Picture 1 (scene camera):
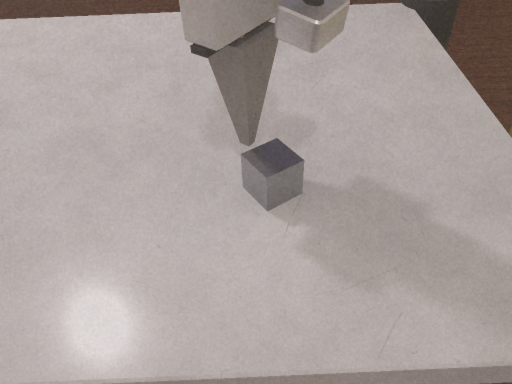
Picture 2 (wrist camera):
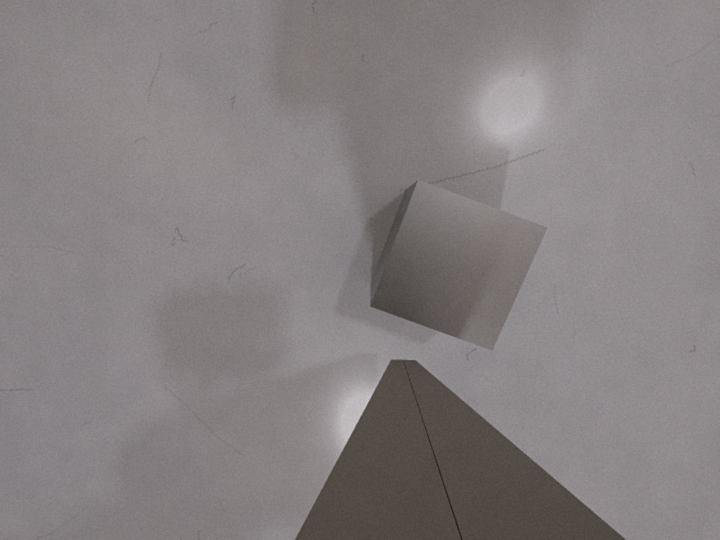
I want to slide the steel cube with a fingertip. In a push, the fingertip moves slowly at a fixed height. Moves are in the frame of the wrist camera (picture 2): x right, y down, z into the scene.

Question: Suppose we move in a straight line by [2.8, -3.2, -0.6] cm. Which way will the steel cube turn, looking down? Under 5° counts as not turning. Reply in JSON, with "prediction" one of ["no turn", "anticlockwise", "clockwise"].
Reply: {"prediction": "anticlockwise"}

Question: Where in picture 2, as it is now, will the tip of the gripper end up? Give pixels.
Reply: [493, 276]
